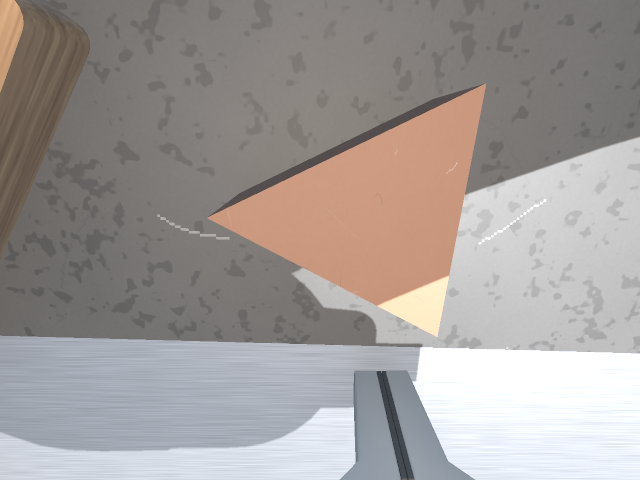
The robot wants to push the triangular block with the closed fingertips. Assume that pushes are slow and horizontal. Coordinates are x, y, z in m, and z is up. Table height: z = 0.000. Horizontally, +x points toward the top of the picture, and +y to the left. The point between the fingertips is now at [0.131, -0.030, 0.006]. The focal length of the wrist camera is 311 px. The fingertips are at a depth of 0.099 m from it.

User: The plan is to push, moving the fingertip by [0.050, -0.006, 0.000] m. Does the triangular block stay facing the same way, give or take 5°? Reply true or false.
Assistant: false
